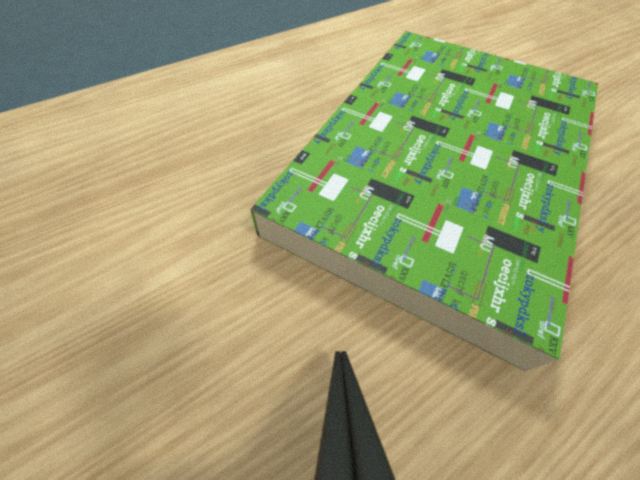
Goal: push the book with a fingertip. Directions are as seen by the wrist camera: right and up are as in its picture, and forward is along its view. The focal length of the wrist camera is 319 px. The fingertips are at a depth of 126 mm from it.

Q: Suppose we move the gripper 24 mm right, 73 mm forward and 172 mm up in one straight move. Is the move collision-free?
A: No
